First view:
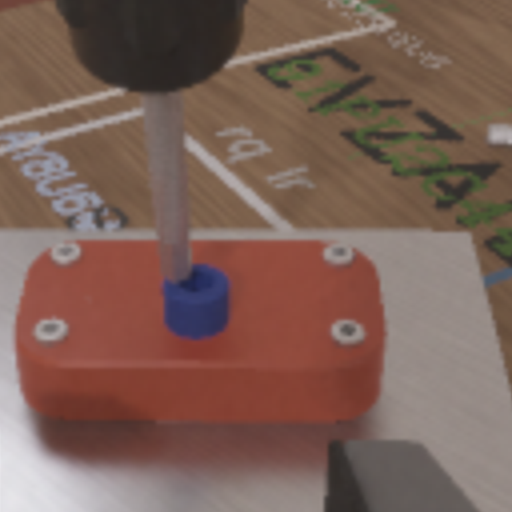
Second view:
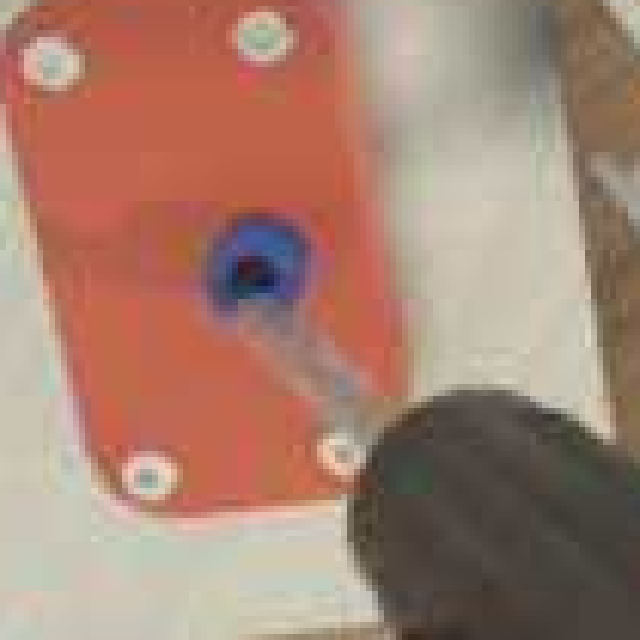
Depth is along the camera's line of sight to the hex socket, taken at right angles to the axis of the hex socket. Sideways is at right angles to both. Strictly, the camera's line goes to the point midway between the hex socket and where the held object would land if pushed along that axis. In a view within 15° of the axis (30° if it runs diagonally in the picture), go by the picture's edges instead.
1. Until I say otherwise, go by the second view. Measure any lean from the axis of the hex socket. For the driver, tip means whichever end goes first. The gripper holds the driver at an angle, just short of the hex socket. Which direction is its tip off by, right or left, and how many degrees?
Left, 21 degrees
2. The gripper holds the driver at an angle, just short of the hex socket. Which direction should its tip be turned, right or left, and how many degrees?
Right, 21 degrees
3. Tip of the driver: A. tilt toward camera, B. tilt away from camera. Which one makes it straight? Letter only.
A
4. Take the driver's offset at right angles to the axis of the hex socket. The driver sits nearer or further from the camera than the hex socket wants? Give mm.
Further, 2.0 mm.
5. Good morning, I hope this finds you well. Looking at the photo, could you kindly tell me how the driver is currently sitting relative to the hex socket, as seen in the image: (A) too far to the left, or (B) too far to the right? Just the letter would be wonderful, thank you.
B
